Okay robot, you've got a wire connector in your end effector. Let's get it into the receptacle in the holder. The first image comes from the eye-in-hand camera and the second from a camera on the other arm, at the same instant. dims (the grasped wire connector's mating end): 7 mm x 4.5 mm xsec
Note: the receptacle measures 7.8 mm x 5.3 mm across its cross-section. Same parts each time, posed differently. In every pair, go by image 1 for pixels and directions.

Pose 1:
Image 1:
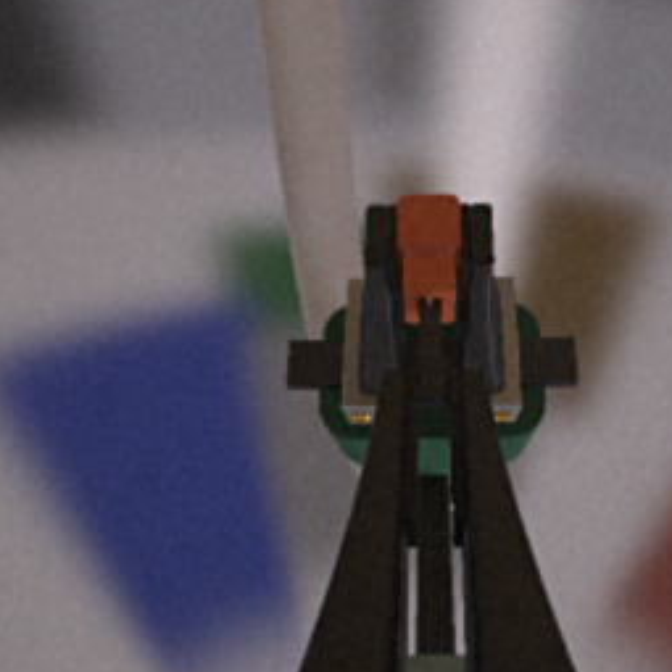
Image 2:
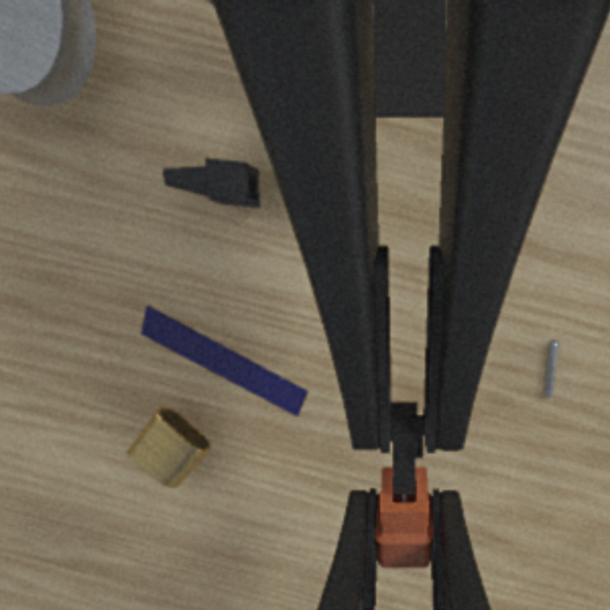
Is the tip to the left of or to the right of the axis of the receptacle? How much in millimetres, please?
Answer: 0.0 mm
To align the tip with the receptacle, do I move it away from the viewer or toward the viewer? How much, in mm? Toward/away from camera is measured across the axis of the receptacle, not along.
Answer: 0.0 mm
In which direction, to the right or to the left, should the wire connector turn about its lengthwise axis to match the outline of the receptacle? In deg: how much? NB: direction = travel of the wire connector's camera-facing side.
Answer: 0°
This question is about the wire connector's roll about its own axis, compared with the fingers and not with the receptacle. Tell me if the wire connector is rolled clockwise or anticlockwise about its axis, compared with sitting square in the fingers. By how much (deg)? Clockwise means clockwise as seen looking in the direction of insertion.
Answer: 0°
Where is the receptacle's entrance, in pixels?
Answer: (429, 307)
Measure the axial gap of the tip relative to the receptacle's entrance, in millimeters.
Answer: 2.2 mm

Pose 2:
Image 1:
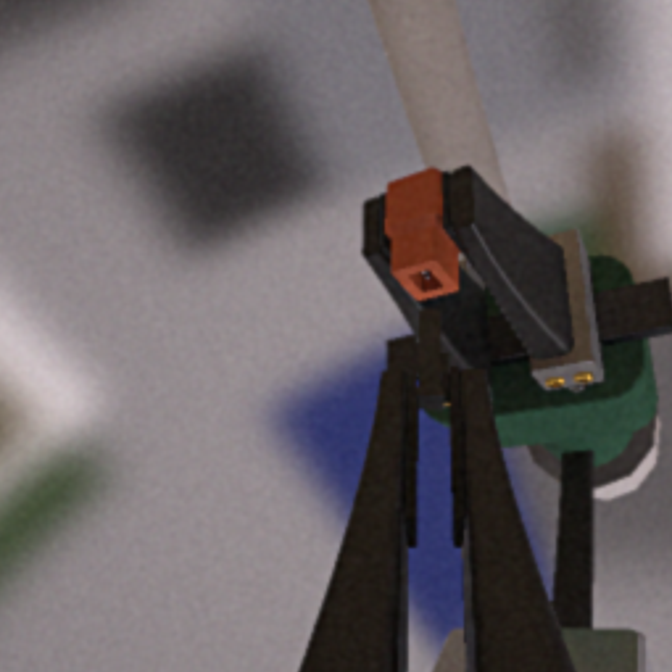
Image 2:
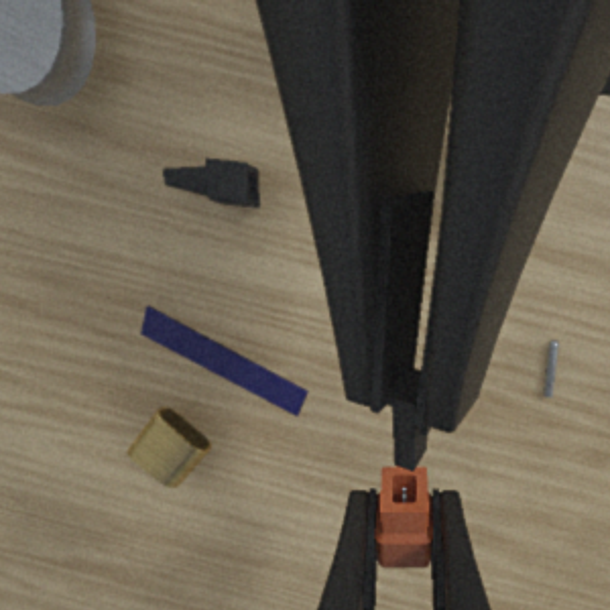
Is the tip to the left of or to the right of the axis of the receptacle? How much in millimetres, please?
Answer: Right, 0.8 mm
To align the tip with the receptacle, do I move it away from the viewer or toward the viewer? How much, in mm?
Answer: Away, 1.4 mm
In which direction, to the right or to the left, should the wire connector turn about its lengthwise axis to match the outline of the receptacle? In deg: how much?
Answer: Left, 25°
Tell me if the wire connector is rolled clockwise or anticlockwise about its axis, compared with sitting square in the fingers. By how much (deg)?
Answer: 0°
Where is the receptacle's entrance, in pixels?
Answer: (425, 281)
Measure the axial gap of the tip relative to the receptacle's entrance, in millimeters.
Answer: 9.1 mm

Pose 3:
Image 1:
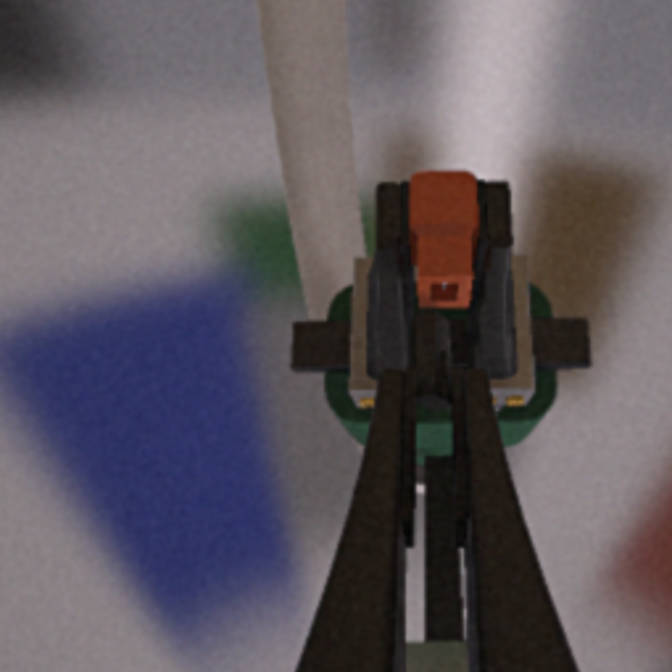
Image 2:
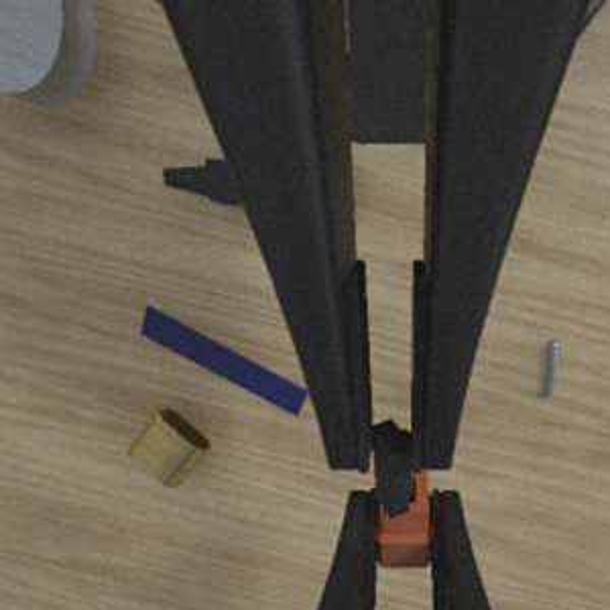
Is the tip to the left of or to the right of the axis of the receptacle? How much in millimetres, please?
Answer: Left, 2.5 mm
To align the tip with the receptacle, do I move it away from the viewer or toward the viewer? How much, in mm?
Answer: Toward, 5.9 mm
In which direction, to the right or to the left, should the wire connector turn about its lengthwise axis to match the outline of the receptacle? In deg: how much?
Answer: Right, 29°
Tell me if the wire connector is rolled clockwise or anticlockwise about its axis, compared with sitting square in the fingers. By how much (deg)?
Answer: Anticlockwise, 29°
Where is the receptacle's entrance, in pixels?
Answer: (444, 292)
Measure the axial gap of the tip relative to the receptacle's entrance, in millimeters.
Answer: 2.4 mm

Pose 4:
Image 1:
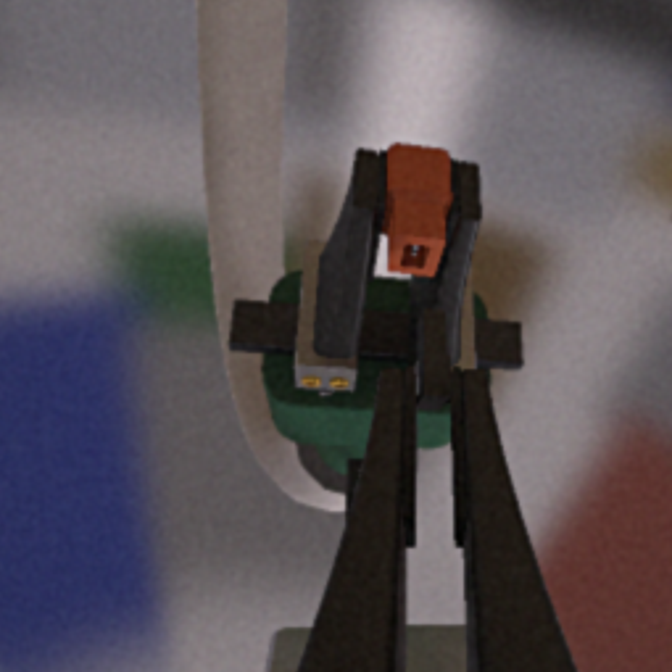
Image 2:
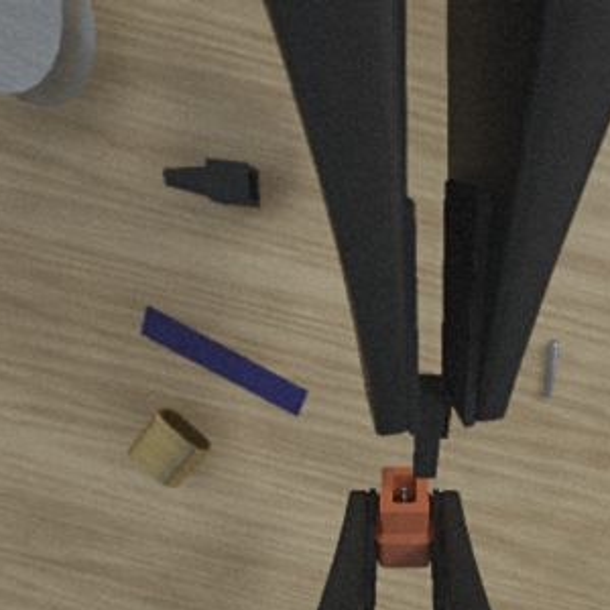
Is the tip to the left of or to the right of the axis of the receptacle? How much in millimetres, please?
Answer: Right, 3.3 mm
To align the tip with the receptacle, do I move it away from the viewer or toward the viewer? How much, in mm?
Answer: Toward, 4.1 mm
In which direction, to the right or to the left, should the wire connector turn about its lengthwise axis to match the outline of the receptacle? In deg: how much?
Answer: Left, 3°
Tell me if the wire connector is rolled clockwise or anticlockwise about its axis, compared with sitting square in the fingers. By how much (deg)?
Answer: Clockwise, 14°
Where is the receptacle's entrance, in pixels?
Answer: (414, 256)
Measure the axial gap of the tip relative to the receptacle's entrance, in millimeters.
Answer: 11.7 mm
